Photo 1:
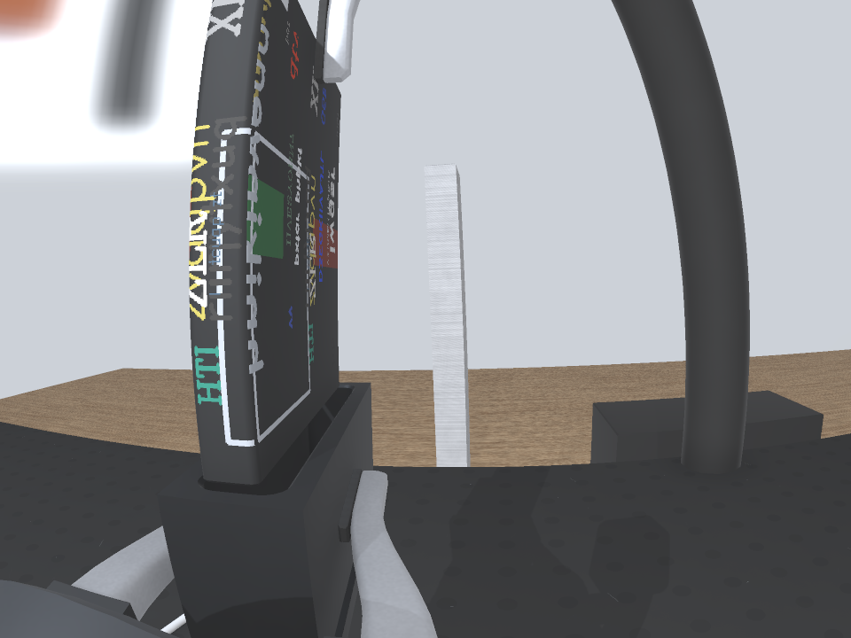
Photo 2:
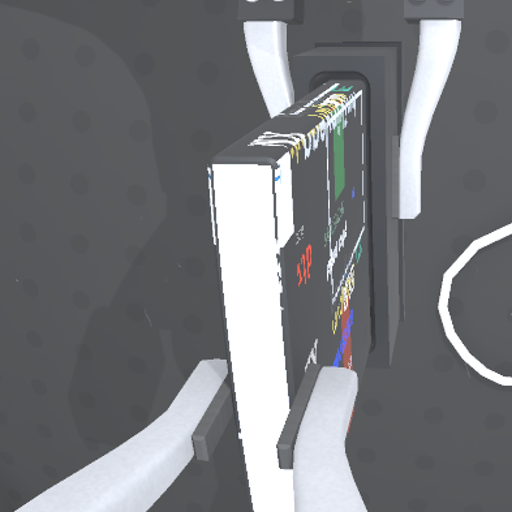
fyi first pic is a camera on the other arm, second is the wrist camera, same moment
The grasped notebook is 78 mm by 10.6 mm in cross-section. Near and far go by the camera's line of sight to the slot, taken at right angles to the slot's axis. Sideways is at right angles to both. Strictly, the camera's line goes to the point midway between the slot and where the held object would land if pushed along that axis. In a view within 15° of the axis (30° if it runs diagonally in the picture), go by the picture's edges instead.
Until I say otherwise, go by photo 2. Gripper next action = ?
It's lined up and straight, so push it straight in.
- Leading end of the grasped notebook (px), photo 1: (290, 420)
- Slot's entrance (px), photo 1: (298, 420)
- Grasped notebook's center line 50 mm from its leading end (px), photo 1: (286, 207)
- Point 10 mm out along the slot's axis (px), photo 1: (296, 380)
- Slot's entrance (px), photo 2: (342, 222)
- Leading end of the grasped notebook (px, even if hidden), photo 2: (348, 220)
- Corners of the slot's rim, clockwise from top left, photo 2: (311, 73), (367, 74), (373, 354), (323, 352)
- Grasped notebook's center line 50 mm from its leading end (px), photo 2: (313, 292)
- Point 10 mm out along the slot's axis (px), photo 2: (336, 234)
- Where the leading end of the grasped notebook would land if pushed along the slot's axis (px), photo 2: (348, 220)
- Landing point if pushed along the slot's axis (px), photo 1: (290, 421)

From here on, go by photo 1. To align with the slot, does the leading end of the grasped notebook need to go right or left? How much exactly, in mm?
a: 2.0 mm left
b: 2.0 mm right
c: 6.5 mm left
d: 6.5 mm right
b

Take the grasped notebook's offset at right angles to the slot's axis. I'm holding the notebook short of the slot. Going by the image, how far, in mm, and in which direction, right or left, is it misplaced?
2.0 mm, left

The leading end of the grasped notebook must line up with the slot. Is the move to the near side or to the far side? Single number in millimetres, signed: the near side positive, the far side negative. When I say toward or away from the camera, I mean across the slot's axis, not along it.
-0.2
